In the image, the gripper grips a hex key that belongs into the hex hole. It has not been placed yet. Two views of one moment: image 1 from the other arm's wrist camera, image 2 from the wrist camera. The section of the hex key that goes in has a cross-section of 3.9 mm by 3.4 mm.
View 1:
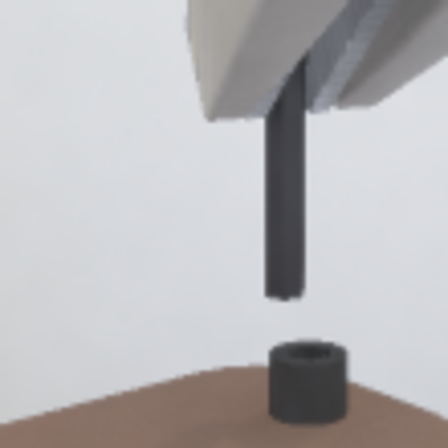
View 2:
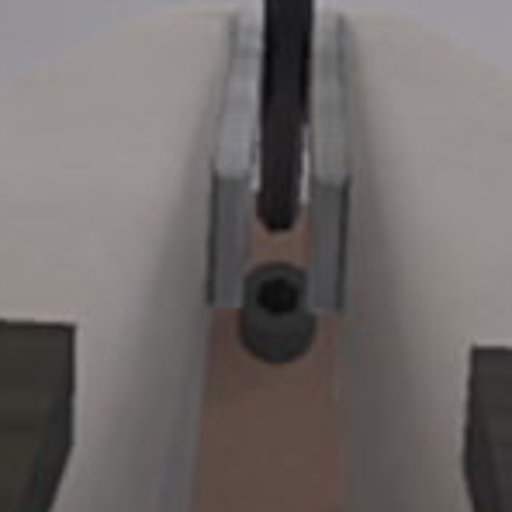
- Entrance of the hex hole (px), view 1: (308,352)
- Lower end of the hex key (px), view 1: (284,295)
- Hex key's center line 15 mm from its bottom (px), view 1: (285,132)
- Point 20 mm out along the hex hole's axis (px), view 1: (310,132)
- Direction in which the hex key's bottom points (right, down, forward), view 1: [0.02, 0.91, 0.42]
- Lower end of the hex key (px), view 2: (278,217)
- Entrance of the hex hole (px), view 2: (278,296)
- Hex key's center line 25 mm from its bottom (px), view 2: (287,45)
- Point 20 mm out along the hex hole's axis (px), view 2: (284,169)
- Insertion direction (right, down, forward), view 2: [0.00, 0.63, 0.77]
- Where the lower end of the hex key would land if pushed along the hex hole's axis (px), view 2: (277,239)
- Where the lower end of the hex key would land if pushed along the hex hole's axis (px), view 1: (284,333)

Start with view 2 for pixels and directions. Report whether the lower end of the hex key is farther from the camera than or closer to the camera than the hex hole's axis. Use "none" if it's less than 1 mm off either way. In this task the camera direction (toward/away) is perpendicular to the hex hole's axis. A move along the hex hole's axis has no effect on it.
Farther

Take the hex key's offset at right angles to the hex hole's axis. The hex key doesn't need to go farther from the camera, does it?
No, it doesn't.

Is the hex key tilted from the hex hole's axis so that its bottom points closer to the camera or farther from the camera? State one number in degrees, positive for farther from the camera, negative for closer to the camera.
0

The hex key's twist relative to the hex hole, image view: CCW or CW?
CW
